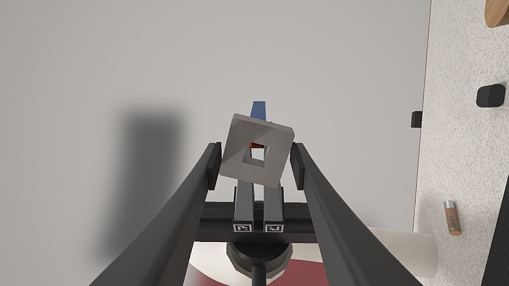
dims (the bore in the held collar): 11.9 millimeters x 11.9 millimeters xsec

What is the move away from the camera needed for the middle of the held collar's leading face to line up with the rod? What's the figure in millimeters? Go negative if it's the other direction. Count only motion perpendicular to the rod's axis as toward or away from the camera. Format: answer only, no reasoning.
-0.3
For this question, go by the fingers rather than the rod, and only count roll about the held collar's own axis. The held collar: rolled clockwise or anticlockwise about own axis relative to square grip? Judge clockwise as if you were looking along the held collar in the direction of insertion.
clockwise
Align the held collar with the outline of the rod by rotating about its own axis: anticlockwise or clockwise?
anticlockwise
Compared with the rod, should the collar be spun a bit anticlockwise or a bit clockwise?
anticlockwise
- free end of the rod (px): (256, 141)
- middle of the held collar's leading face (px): (255, 148)
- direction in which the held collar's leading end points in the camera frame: [0.00, -0.37, 0.93]
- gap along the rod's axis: 11.9 mm
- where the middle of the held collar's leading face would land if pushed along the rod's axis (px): (256, 142)
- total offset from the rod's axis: 0.3 mm
